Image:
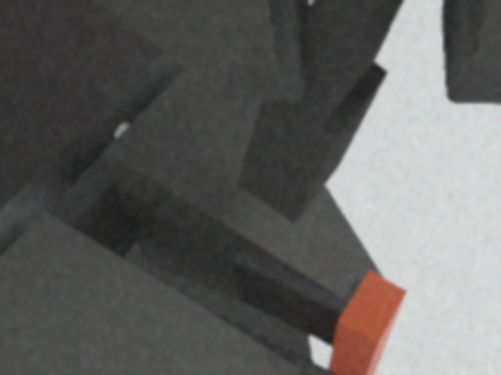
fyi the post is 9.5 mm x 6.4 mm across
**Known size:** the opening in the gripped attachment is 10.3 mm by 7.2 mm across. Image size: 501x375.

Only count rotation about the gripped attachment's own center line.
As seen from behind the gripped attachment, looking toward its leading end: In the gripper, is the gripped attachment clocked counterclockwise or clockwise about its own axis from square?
Clockwise
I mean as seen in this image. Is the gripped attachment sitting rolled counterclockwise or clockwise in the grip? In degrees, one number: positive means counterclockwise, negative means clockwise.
-30
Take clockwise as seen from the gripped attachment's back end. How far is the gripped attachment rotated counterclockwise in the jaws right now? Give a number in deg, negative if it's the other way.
-30
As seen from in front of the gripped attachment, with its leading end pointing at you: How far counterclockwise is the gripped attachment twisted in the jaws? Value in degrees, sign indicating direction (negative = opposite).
30
